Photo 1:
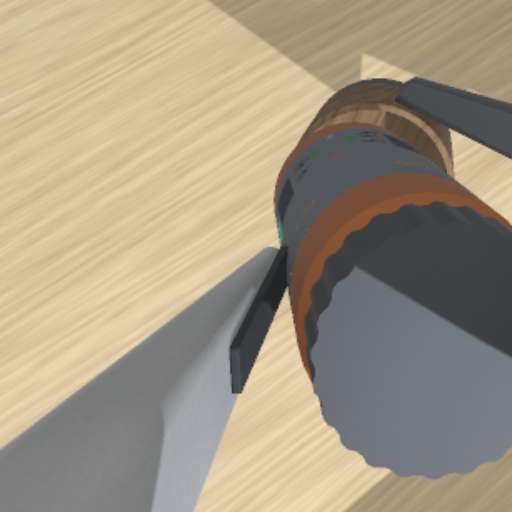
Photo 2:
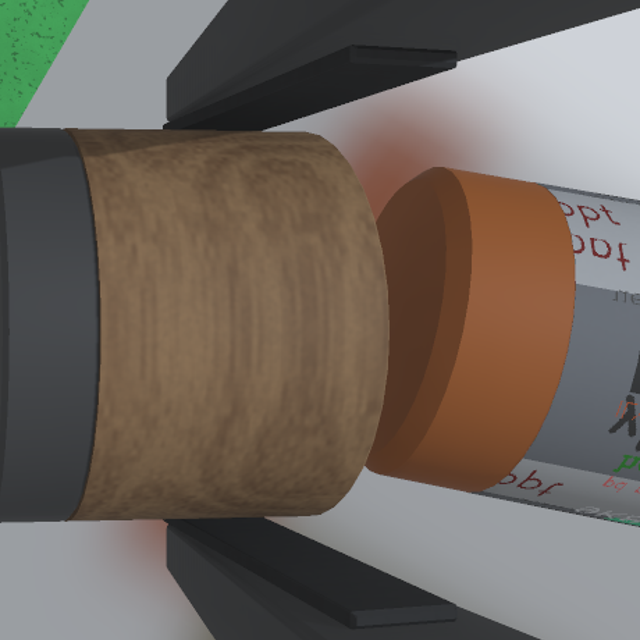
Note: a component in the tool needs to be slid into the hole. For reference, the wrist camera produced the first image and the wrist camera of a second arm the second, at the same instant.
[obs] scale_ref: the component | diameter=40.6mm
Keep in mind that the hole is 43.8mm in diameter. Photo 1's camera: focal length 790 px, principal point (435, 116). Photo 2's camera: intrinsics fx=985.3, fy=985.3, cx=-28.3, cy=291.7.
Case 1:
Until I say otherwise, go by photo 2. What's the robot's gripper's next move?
Swing the component's tail end 11 deg up in the image and 10 deg away from the camera, pivoting on its leading end. Move the component 4 mm toward the camera. Then slide it straight in.
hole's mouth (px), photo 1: (370, 185)
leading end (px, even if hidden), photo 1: (351, 196)
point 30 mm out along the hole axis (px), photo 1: (361, 222)
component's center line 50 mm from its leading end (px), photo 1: (384, 251)
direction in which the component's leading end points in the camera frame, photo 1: [-0.24, -0.12, 0.96]
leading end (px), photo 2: (385, 317)
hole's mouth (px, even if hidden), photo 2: (294, 323)
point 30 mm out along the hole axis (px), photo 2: (520, 322)
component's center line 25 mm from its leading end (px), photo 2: (582, 353)
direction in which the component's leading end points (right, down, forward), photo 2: [-0.98, -0.19, 0.09]
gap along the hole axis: 14 mm
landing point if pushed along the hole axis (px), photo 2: (281, 317)
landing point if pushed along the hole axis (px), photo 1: (356, 180)
